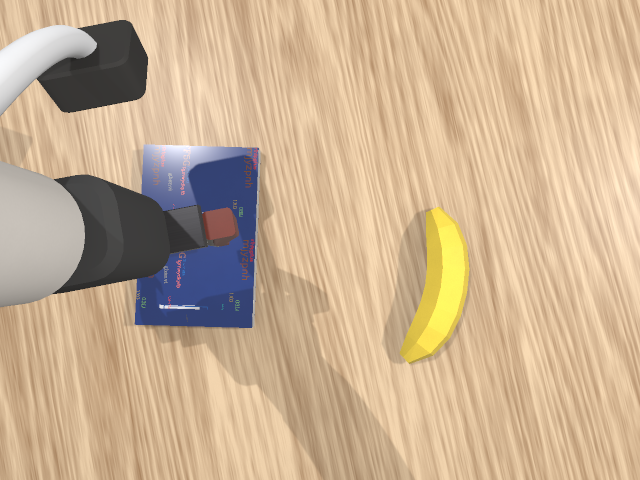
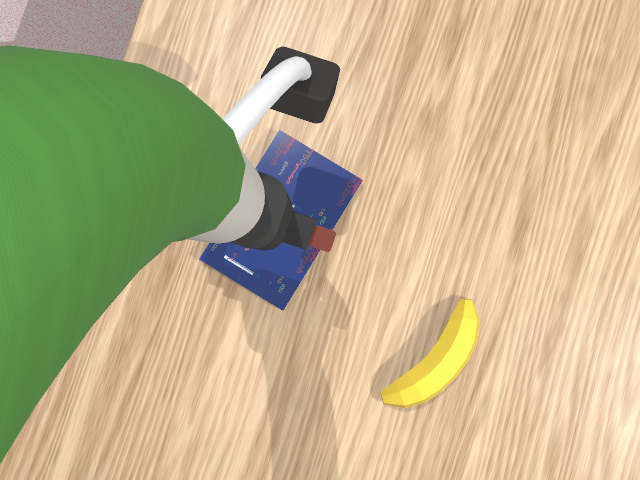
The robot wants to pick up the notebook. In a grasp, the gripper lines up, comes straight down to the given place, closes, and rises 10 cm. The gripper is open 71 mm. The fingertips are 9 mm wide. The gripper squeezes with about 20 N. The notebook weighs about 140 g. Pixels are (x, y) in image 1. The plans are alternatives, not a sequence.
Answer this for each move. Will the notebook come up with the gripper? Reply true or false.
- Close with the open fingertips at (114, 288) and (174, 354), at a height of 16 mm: false
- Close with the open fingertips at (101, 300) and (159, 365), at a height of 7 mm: false
